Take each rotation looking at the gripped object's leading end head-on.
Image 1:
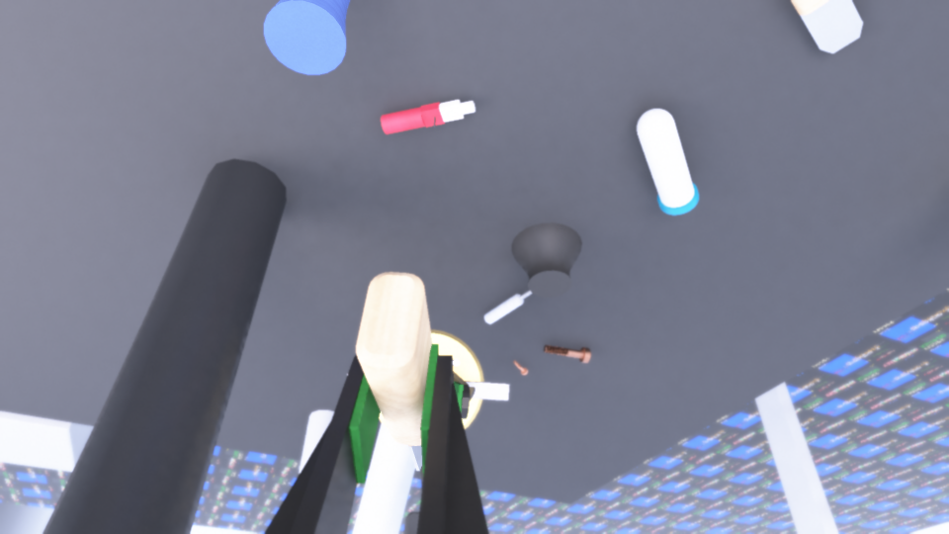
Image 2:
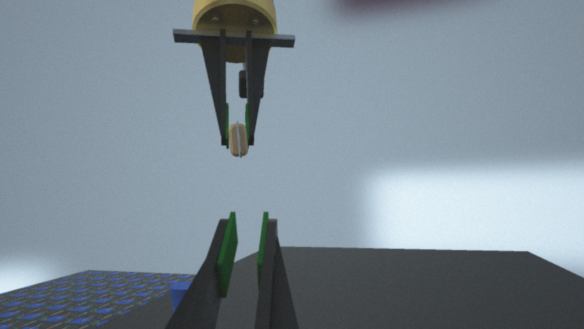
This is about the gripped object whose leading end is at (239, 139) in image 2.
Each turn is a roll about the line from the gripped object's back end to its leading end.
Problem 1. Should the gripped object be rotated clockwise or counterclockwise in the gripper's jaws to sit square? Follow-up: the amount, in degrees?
Clockwise, 5°
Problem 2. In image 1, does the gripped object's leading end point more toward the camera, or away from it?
Away
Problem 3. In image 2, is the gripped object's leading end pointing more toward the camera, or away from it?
Toward
